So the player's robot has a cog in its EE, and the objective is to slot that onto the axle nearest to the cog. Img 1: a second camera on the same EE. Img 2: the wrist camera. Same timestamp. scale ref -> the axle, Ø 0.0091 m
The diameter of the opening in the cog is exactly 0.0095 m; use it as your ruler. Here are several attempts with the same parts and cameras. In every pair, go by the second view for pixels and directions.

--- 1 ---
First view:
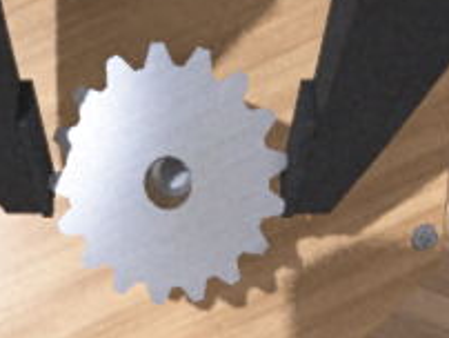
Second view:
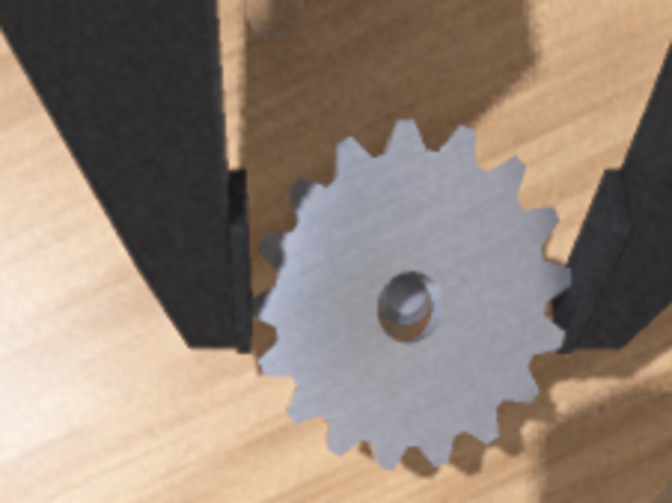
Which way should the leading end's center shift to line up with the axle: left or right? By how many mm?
Right, 1 mm
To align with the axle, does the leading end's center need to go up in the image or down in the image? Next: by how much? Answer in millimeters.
Up, 3 mm
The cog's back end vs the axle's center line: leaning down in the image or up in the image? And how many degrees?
Down, 7 deg

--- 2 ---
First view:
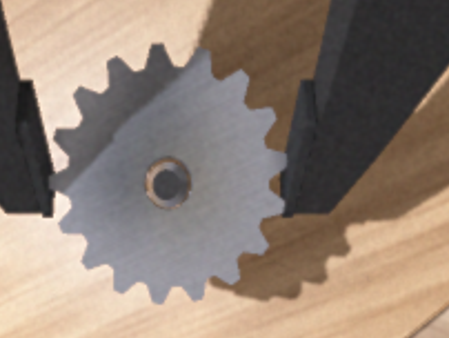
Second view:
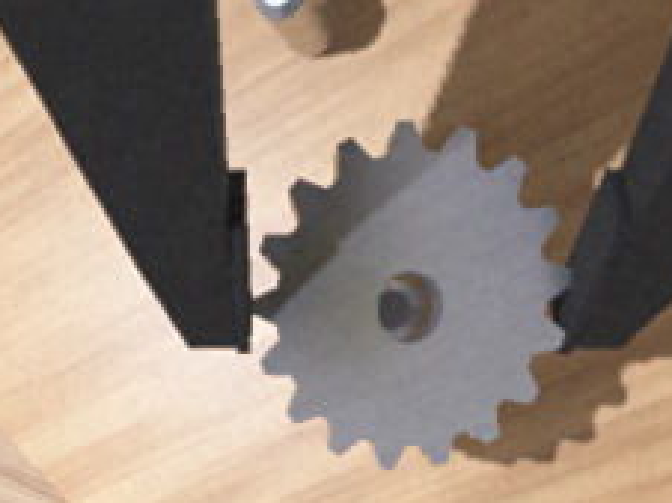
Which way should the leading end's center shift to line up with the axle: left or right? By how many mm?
Left, 3 mm
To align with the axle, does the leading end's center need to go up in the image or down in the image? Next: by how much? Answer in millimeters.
0 mm
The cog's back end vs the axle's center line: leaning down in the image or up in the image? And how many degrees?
Down, 1 deg

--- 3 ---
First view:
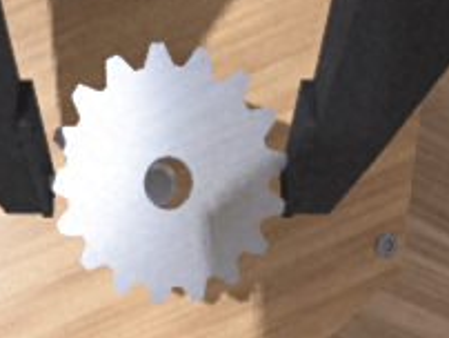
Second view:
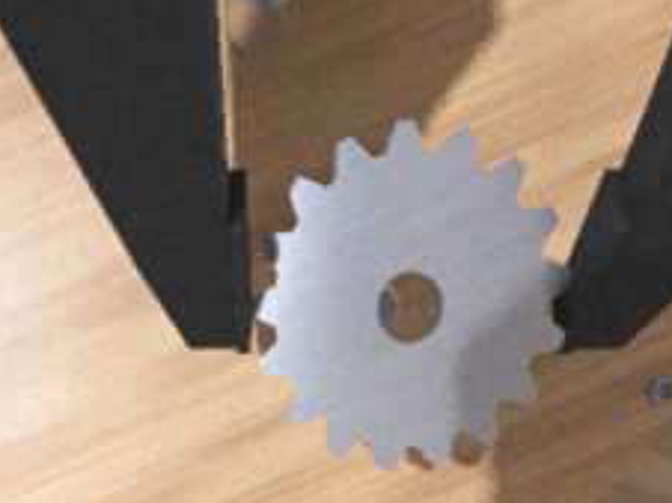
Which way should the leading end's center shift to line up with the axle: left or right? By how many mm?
Left, 1 mm
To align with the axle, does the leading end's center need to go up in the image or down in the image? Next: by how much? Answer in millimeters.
Up, 1 mm
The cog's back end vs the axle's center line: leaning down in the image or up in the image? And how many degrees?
Down, 3 deg
